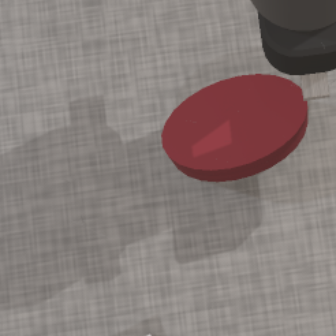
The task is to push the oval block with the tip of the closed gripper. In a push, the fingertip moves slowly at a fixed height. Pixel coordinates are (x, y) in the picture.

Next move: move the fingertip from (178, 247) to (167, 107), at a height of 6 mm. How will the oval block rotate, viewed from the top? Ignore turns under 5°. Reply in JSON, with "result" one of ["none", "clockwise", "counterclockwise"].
{"result": "clockwise"}
